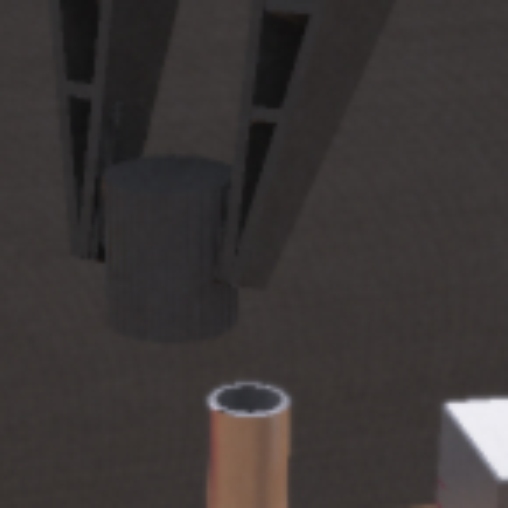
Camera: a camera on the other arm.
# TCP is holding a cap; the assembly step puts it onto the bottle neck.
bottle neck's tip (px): [249, 399]
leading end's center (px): [172, 320]
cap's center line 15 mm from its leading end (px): [170, 207]
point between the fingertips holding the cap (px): [166, 273]
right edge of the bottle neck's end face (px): [289, 399]
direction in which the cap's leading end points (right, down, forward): [0.01, 0.87, 0.50]
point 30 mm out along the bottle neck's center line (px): [253, 177]
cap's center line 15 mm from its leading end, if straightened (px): [173, 208]
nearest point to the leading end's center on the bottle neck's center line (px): [250, 325]
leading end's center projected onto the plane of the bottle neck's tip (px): [172, 394]

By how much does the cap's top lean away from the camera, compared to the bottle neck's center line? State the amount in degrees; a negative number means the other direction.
2
